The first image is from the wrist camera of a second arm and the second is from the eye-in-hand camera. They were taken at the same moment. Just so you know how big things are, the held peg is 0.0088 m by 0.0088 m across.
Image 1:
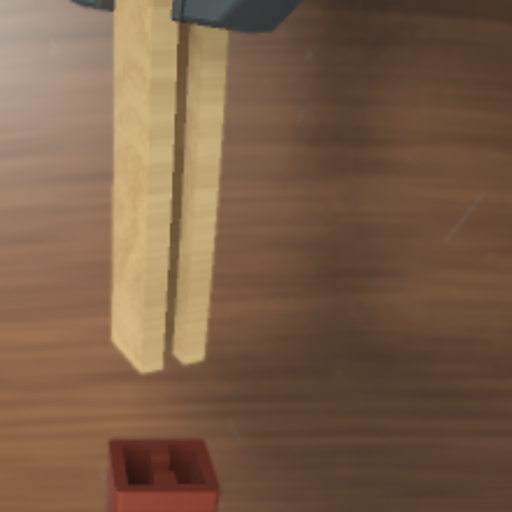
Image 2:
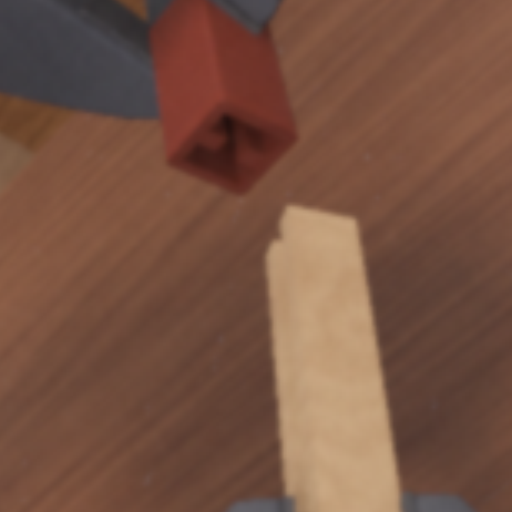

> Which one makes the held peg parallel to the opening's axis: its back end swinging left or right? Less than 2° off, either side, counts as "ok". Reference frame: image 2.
Right
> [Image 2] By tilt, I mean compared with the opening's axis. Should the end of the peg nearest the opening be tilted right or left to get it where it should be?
left
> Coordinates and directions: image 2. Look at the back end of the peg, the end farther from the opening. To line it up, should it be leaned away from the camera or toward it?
Away
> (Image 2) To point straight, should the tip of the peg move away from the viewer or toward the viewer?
toward
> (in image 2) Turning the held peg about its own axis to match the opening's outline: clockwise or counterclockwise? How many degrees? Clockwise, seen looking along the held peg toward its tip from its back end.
20° clockwise
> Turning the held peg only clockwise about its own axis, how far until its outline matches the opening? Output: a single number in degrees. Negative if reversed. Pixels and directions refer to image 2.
20
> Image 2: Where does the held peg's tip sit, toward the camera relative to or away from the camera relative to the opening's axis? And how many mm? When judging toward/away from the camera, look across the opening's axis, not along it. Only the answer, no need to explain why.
8 mm away
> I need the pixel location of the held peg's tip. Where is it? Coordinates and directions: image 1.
(157, 349)
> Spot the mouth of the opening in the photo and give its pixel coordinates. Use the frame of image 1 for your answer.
(162, 463)
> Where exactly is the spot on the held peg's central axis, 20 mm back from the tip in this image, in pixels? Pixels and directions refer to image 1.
(164, 204)
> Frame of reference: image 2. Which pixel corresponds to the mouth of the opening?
(232, 150)
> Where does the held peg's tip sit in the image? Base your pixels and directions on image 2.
(310, 238)
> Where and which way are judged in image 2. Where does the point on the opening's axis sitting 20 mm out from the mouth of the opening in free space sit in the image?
(255, 266)
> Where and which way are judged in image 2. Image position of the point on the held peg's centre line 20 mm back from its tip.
(325, 355)
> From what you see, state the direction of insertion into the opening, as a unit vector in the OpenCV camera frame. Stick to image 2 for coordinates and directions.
[-0.12, -0.84, 0.52]
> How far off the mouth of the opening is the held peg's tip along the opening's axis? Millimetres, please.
11 mm
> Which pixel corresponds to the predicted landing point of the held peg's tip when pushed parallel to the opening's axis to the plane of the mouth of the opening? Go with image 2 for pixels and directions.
(296, 178)
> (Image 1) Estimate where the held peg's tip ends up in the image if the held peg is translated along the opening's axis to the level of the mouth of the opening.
(152, 423)
